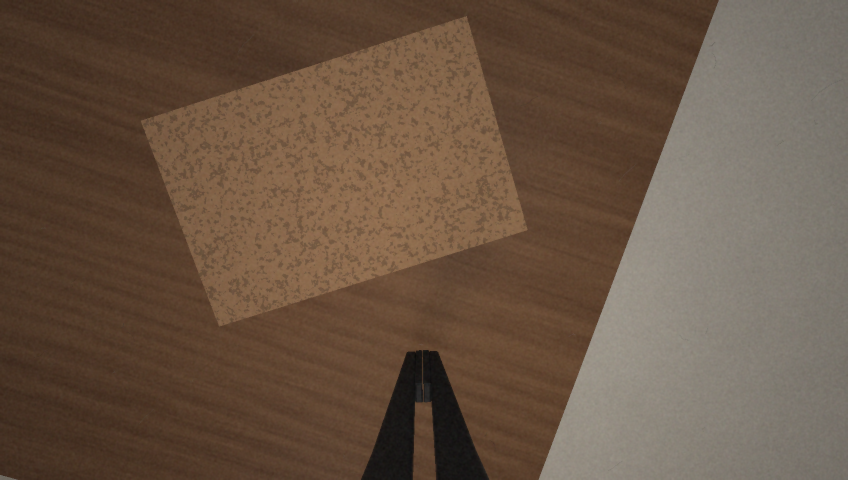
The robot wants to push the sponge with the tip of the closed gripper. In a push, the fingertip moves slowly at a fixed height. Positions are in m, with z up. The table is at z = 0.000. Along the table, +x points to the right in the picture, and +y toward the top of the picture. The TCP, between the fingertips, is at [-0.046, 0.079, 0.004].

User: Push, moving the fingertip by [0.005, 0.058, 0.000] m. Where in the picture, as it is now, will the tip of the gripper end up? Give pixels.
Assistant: [437, 206]

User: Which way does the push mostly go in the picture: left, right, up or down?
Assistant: up

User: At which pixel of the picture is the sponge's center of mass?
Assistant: [349, 182]

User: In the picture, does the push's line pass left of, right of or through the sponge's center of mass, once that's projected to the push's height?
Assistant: Right of it

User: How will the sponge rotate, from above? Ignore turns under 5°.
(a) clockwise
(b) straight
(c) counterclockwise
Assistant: c

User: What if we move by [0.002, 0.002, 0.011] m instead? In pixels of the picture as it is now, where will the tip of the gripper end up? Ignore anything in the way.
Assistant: [429, 366]

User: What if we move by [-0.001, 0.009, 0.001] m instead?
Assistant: [419, 334]

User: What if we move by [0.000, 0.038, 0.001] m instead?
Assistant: [422, 260]

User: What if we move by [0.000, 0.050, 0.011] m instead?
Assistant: [422, 228]

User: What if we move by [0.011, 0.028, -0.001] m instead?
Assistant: [452, 284]
